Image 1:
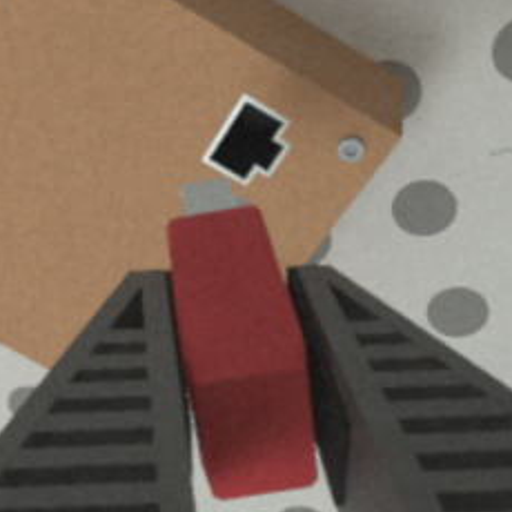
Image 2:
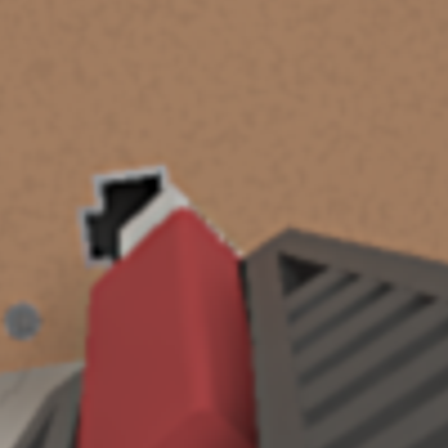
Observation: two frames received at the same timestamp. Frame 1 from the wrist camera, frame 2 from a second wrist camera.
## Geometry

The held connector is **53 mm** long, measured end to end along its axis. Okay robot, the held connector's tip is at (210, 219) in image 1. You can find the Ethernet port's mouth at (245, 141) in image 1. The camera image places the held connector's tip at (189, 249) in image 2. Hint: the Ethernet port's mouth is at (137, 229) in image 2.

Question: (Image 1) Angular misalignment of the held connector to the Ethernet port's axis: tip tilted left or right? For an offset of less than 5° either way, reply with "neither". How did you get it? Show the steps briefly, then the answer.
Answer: Tip at (210, 219)
50 mm back along its center line: (253, 417)
If it were straight, that would be at (135, 461)
The difference has a component of 99.2 px right
At about 10.04 px/mm, that's 99.2 / 10.04 = 9.9 mm
Its back end leans asin(9.9 / 50) = 11° that way, so its tip points left
Final answer: left
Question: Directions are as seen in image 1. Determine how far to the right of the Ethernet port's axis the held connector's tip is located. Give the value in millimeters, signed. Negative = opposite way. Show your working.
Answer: Tip at (210, 219), Ethernet port at (245, 141)
Gap along the axis ≈ 26.5 mm
Pushed straight in, it lands at (235, 135)
Its miss has a component of 10.6 px left
Scale that way ≈ 6.4 px/mm
Offset = 10.6 / 6.4 = 1.7 mm
Final answer: -1.7
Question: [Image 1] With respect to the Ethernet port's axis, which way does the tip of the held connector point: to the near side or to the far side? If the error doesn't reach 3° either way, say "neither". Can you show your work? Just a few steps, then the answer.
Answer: Tip at (210, 219)
50 mm back along its center line: (253, 417)
If it were straight, that would be at (135, 461)
The difference has a component of 64.3 px to the near side
At about 7.51 px/mm, that's 64.3 / 7.51 = 8.6 mm
Its back end leans asin(8.6 / 50) = 10° that way, so its tip points to the far side
Final answer: far side
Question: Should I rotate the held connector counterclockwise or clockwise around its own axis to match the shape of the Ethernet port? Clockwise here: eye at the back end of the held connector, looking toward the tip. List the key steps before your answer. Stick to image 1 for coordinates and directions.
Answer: Across its tip, its midline runs from (178, 224) to (241, 214)
Matched to the Ethernet port, that would run from (182, 205) to (237, 232)
So it's rolled about 38° counterclockwise
Final answer: clockwise
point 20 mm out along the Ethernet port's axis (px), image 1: (227, 202)
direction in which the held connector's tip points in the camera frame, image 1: [-0.04, -0.48, 0.88]
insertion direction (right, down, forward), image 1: [0.20, -0.57, 0.80]
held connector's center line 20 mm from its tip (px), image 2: (197, 327)
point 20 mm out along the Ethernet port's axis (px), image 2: (161, 245)
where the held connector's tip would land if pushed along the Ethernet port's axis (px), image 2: (152, 227)
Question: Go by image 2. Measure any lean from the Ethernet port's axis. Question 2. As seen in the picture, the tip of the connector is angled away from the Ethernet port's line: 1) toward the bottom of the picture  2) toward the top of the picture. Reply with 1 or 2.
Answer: 2
